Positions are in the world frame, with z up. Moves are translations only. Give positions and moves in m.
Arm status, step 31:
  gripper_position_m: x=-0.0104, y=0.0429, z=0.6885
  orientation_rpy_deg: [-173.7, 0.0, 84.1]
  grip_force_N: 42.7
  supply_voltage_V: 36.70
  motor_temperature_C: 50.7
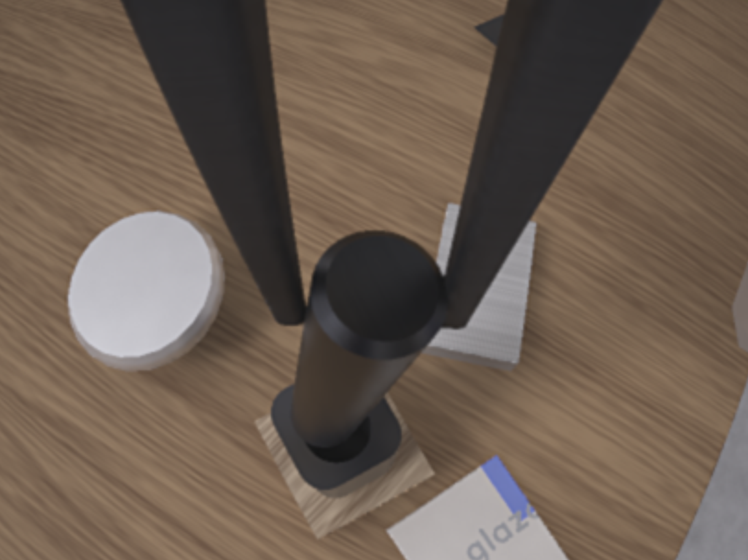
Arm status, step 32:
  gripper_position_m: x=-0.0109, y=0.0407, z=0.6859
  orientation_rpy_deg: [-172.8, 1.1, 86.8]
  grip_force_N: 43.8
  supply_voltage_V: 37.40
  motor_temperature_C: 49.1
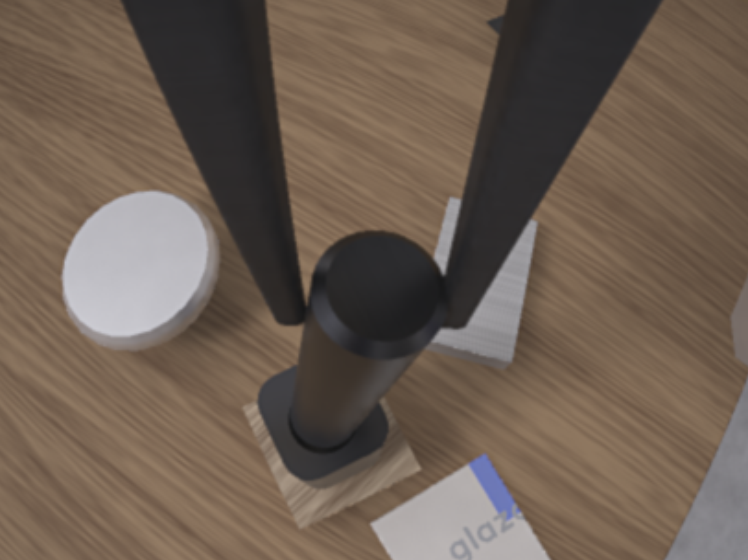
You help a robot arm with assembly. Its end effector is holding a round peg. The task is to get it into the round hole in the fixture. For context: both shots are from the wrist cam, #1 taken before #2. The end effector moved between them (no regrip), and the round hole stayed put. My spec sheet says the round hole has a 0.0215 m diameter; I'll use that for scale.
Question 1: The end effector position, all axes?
x=-0.0109, y=0.0407, z=0.6859
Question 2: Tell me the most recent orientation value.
[-172.8, 1.1, 86.8]
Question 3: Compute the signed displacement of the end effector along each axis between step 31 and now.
x=-0.0005, y=-0.0022, z=-0.0026
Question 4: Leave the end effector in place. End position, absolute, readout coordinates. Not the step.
x=-0.0109, y=0.0407, z=0.6859
